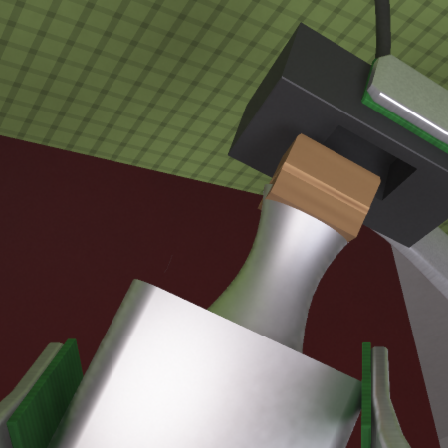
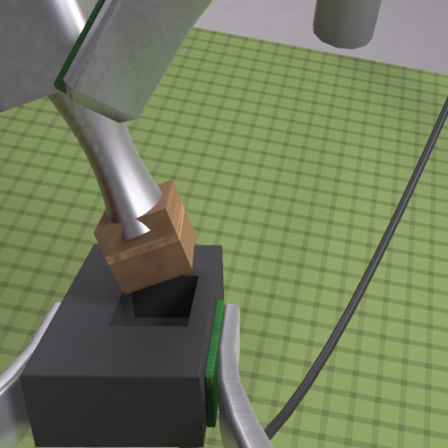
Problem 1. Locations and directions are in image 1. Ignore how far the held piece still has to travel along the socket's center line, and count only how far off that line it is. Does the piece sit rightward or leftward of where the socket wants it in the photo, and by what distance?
Leftward, 6.1 mm
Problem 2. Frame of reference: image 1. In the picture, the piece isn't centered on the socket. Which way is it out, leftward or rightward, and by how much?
Leftward, 6.1 mm
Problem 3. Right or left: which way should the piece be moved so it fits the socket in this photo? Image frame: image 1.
right
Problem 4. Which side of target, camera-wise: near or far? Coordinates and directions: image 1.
Near.
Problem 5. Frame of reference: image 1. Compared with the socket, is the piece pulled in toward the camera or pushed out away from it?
Pulled in
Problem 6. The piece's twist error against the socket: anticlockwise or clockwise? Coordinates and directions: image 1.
The twist error is anticlockwise.
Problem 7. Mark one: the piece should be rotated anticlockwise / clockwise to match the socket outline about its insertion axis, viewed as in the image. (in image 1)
clockwise
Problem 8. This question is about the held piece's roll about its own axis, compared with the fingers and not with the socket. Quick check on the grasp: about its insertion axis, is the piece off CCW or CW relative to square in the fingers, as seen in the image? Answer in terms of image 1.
CW
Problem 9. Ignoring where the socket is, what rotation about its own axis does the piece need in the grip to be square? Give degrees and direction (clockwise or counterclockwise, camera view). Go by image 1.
20° counterclockwise
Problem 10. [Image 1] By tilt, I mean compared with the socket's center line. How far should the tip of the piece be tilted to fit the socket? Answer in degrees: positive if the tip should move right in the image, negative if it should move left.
-9°
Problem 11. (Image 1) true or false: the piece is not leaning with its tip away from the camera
true
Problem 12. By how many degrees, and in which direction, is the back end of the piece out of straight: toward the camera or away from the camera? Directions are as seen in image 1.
17°, away from the camera
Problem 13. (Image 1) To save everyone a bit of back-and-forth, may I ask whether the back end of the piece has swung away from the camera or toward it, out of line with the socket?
Away
